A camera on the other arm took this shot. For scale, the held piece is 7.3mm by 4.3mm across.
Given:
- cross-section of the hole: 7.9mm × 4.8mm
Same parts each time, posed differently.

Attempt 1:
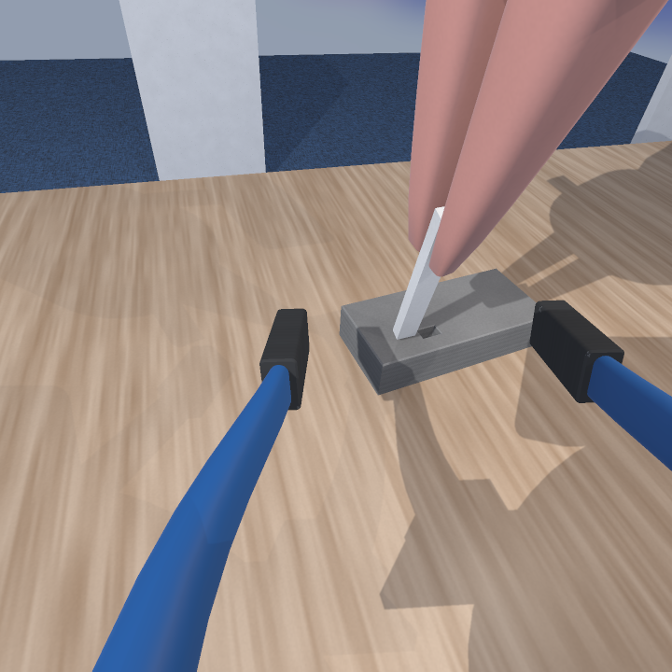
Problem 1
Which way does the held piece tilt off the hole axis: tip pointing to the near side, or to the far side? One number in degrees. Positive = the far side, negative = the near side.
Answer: 15
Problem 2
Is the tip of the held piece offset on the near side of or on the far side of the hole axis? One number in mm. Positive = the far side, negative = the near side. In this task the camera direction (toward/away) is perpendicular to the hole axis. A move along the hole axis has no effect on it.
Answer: -7.2
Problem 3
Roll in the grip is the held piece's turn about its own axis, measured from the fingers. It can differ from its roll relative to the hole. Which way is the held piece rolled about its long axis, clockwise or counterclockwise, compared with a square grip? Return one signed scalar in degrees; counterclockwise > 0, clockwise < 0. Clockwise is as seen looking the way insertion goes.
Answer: -10
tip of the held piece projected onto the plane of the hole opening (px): (402, 338)
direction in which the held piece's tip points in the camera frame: [-0.08, 0.51, 0.85]
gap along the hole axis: 3.1 mm

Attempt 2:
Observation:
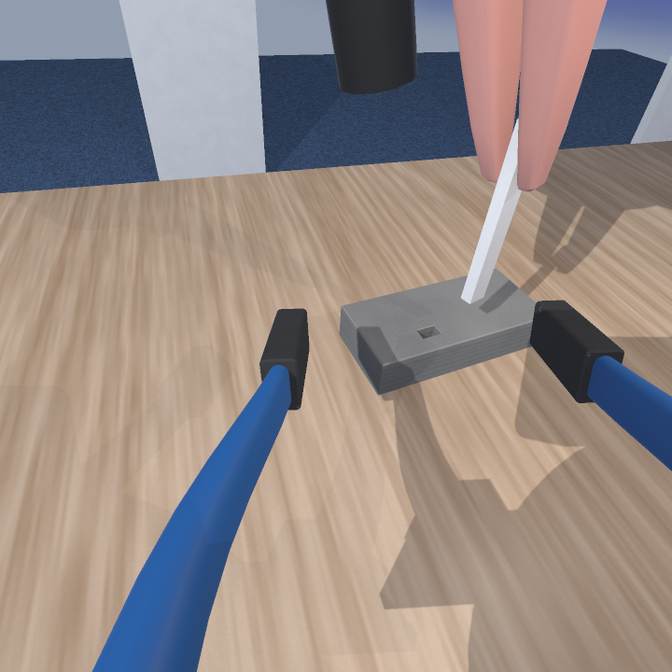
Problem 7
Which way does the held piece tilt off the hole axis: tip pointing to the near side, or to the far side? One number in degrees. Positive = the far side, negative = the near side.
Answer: -1
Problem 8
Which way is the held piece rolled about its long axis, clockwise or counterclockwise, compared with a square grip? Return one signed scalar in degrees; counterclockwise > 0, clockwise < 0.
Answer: -1
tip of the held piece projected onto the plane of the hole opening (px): (460, 334)
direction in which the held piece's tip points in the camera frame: [-0.07, 0.74, 0.67]
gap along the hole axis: 17.7 mm

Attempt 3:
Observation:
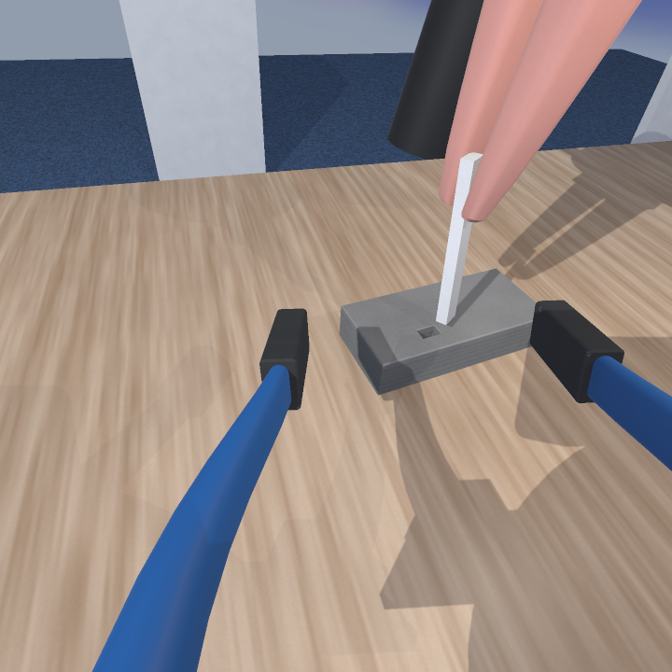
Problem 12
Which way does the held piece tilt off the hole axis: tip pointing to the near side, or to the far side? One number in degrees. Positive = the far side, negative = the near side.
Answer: -2
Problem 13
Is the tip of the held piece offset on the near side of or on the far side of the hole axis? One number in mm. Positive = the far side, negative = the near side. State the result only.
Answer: 4.1
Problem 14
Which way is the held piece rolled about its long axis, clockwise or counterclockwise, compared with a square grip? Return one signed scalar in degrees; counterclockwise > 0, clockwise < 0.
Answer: 29
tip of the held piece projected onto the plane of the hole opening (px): (442, 327)
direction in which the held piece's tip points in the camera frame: [0.02, 0.77, 0.63]
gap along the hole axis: 4.8 mm
